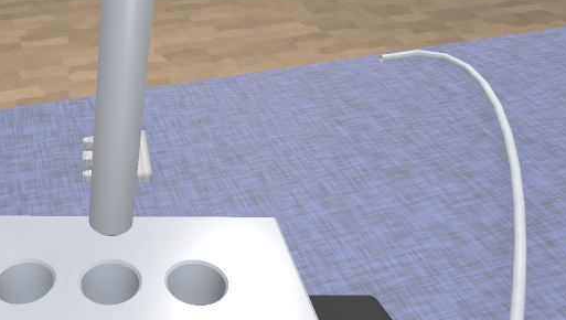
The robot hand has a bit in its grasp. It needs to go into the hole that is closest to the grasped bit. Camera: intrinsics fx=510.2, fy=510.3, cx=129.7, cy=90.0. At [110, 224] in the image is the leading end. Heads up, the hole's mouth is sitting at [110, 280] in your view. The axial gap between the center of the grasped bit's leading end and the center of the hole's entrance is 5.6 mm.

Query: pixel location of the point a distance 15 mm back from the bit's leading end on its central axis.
[120, 92]
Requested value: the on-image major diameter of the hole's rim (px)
59
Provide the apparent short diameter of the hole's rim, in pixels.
42
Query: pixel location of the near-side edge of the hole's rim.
[110, 302]
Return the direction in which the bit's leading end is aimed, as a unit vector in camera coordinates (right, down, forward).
[-0.08, 0.93, 0.37]
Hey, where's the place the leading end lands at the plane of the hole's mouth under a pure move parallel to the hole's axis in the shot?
[111, 267]
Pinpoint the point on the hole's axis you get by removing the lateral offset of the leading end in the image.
[109, 236]
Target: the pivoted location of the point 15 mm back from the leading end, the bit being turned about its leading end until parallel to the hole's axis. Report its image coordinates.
[107, 92]
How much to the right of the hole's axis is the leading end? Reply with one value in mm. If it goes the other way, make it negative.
0
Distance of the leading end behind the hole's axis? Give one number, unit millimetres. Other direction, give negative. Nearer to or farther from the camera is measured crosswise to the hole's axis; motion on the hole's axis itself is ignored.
2
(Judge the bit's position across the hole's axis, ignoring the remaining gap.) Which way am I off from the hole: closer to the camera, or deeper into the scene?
Deeper into the scene.
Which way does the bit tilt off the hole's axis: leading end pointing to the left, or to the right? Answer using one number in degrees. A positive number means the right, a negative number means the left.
-5
